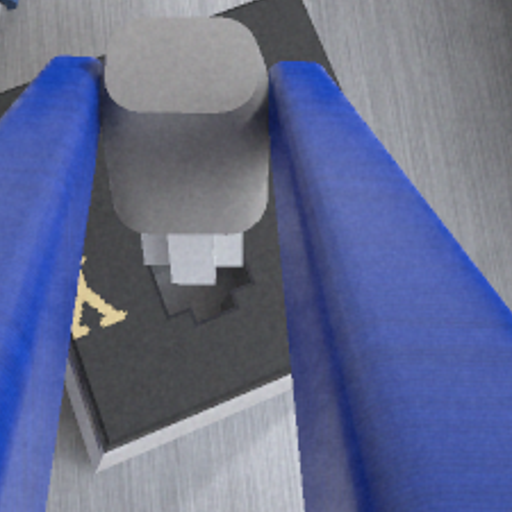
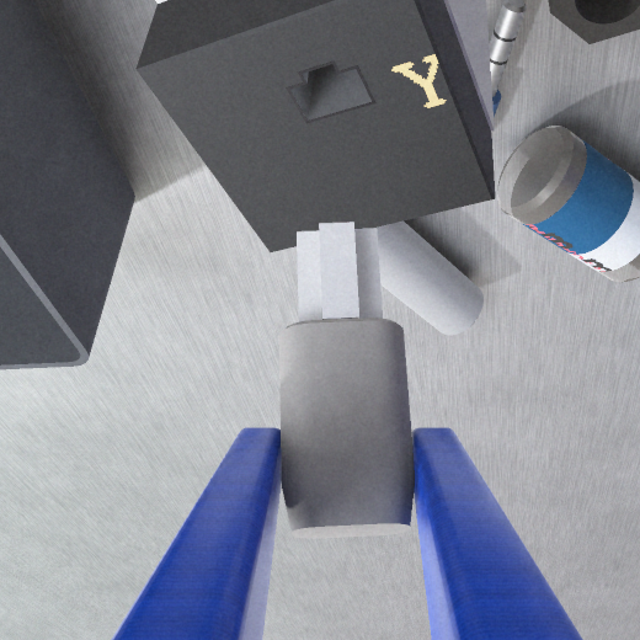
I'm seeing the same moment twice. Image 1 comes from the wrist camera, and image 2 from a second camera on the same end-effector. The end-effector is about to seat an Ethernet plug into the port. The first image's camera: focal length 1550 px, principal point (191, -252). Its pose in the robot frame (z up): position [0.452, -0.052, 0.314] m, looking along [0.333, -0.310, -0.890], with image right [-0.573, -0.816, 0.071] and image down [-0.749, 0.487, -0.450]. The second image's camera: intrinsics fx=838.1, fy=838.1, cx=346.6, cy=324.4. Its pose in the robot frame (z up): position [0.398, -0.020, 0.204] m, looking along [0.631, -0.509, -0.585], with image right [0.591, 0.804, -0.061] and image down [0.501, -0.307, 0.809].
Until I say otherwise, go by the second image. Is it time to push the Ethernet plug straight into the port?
Not yet. Swing the Ethernet plug's back end 7 degrees to the left and 14 degrees toward the viewer, pivoting on its tip. Roll it 23 degrees anticlockwise, as seen from its back end. Move the Ethernet plug 3.2 mm to the left and 1.3 mm away from the viewer. Then guide it straight in.
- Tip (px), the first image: (194, 239)
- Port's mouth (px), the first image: (200, 273)
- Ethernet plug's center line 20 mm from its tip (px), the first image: (188, 164)
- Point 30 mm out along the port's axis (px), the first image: (219, 237)
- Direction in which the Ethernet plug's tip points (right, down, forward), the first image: [0.03, 0.66, 0.75]
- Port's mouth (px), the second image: (331, 95)
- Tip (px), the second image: (336, 239)
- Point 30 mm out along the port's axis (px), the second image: (316, 224)
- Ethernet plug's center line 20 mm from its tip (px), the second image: (342, 367)
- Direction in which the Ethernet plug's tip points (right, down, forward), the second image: [-0.05, -0.93, 0.37]
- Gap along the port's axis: 33.8 mm
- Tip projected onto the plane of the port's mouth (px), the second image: (350, 91)
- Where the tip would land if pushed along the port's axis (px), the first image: (176, 279)

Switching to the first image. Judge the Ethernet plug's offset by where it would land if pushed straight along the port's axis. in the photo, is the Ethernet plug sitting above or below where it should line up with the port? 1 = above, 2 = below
2

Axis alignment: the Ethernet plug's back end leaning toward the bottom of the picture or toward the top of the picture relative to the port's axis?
Up

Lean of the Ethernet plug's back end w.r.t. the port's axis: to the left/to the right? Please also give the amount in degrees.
6 degrees left
